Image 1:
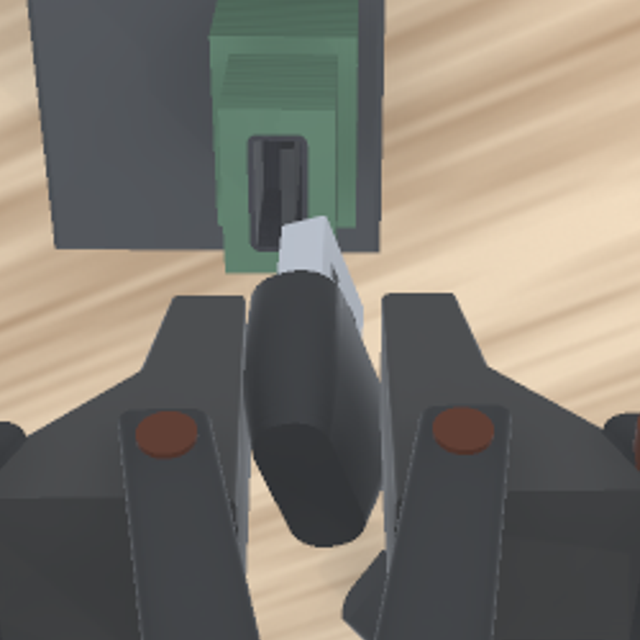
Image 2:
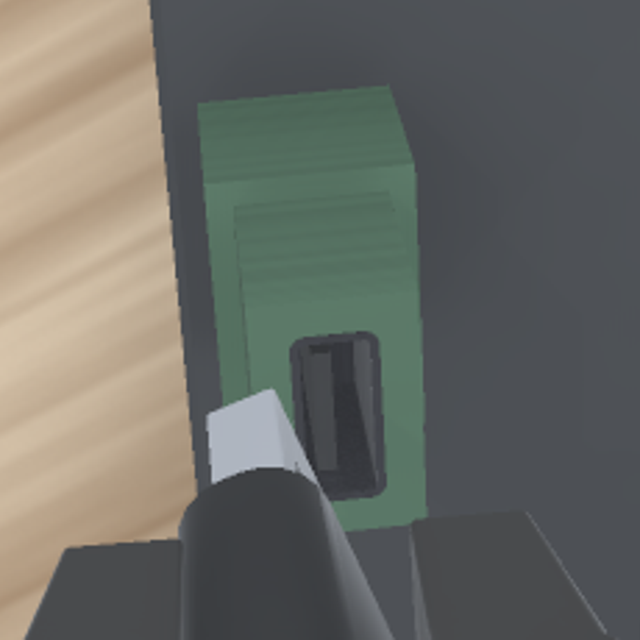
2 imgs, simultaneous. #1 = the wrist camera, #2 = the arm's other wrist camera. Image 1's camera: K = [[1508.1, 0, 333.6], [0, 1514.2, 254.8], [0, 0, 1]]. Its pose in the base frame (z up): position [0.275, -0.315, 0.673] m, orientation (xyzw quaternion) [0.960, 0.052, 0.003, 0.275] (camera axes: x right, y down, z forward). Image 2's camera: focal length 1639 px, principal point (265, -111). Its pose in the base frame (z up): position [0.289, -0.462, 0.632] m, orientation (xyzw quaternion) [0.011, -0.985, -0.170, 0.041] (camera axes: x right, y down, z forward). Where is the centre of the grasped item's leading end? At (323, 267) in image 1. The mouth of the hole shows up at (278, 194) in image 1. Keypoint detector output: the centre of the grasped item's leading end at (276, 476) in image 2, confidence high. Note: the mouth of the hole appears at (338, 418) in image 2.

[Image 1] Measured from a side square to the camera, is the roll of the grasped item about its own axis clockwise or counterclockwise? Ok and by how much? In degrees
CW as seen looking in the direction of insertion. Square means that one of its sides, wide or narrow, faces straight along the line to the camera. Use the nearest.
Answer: Counterclockwise, 21.5°
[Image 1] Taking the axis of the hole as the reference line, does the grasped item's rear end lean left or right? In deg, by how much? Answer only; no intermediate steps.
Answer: Left, 0.1°
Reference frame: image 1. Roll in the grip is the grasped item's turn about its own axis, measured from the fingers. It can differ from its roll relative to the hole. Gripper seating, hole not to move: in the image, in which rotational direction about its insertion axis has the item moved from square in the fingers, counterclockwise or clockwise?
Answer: Counterclockwise
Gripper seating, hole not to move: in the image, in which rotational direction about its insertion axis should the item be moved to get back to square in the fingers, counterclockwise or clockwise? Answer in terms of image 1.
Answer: Clockwise
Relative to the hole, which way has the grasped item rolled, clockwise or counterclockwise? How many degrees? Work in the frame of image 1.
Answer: Counterclockwise, 18.3°
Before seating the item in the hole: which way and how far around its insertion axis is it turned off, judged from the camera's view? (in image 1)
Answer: counterclockwise 18.3°
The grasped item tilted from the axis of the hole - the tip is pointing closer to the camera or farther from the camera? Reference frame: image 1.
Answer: Closer
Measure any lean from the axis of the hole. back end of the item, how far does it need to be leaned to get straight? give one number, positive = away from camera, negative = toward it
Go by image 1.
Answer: -5.1°
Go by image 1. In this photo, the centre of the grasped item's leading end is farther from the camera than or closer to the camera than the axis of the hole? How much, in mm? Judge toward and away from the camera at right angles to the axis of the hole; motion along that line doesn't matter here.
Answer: Farther, 2.6 mm
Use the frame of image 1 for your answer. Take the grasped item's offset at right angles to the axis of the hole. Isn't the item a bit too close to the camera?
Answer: No
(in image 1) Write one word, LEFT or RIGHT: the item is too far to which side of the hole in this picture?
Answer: RIGHT
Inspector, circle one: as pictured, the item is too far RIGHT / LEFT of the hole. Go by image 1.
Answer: Right
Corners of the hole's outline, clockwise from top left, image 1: (253, 140), (301, 140), (302, 246), (256, 246)
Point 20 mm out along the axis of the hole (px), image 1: (266, 305)
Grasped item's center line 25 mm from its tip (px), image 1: (312, 448)
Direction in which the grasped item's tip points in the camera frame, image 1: [0.03, -0.60, 0.80]
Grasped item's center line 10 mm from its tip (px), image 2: (291, 582)
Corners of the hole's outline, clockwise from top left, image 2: (298, 346), (369, 338), (377, 488), (309, 495)
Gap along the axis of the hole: 8.8 mm
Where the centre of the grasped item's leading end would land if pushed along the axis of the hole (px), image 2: (265, 389)
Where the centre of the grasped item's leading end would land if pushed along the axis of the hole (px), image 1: (326, 220)
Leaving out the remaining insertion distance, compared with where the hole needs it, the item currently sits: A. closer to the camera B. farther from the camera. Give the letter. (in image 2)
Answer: A
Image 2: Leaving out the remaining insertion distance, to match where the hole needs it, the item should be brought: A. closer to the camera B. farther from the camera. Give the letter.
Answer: B
